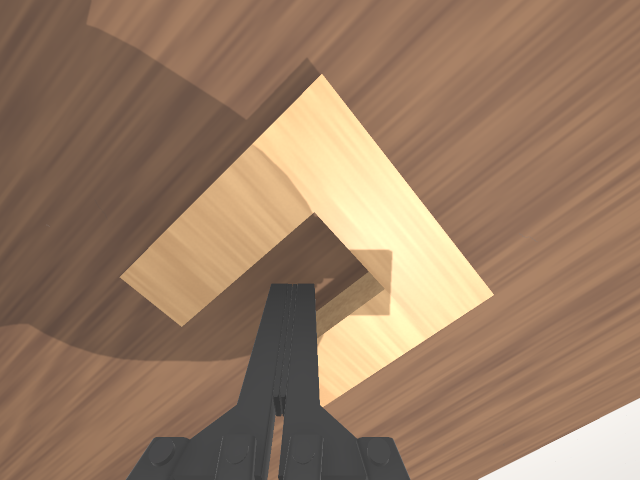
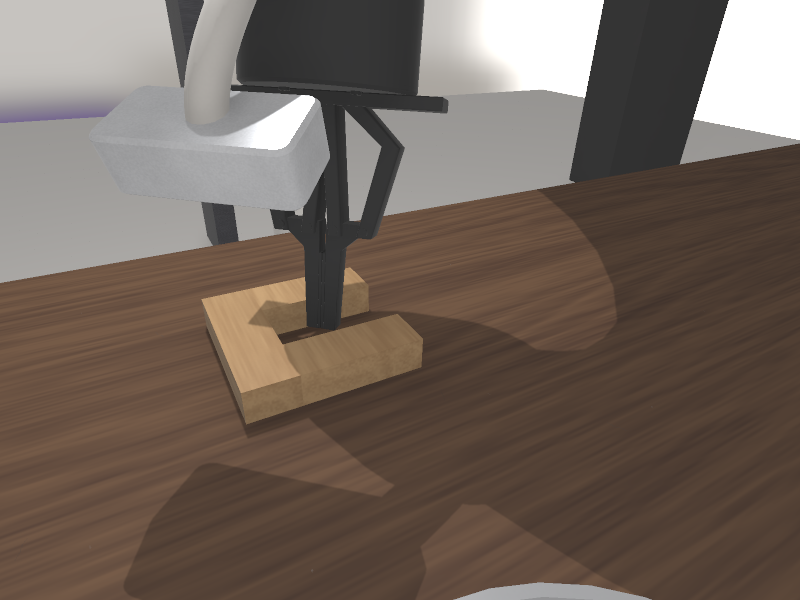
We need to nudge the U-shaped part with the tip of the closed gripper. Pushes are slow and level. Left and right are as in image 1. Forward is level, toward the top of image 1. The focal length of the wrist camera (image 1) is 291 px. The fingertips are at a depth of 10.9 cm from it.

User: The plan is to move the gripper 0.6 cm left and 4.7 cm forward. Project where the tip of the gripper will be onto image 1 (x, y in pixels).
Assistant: (270, 162)

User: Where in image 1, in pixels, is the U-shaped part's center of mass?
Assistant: (320, 265)

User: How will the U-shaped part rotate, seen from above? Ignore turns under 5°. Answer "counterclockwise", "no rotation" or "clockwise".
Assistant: clockwise

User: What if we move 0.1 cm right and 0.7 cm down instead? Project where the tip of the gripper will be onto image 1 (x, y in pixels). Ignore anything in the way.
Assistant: (297, 284)

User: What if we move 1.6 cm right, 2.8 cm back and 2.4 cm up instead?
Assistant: (338, 406)

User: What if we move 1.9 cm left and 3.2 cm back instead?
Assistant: (248, 362)

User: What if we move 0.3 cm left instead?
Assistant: (286, 293)
